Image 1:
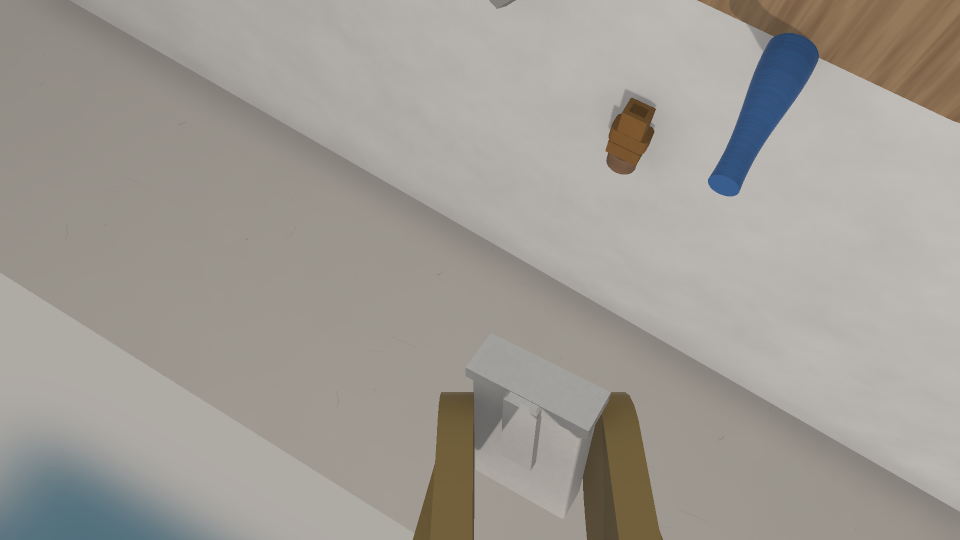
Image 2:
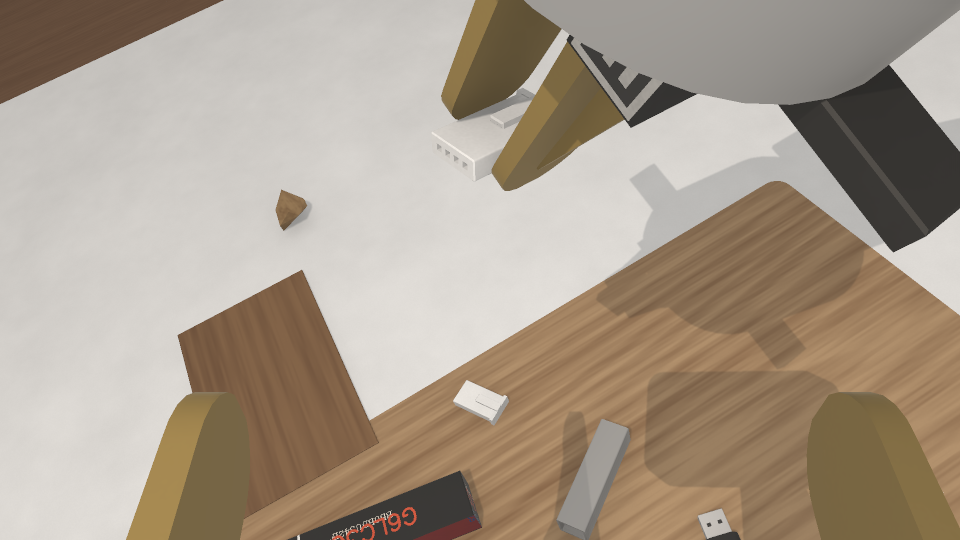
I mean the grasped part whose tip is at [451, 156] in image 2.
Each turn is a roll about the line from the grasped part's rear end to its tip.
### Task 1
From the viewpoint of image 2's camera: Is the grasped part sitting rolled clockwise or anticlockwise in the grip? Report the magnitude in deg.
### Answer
Anticlockwise, 31°
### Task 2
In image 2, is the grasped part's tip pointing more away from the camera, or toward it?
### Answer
Toward
